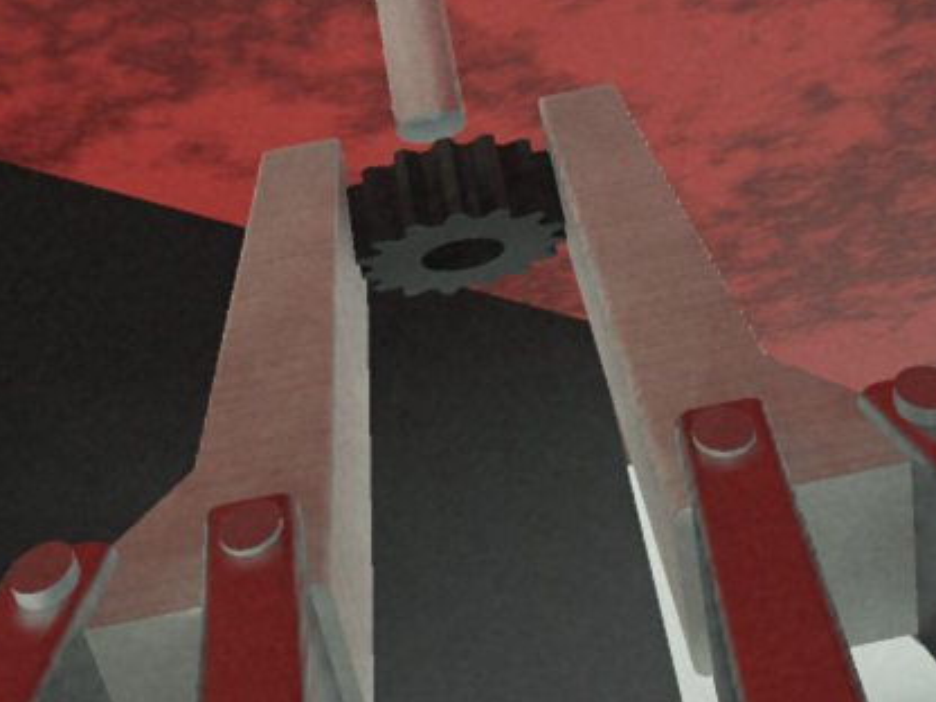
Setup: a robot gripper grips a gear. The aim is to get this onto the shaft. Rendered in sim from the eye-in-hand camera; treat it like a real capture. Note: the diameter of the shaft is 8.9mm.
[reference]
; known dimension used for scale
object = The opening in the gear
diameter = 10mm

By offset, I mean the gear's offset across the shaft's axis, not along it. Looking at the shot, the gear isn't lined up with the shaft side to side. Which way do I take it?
Left
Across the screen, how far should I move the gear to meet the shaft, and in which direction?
1.0 mm to the left
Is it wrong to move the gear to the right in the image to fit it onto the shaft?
Yes
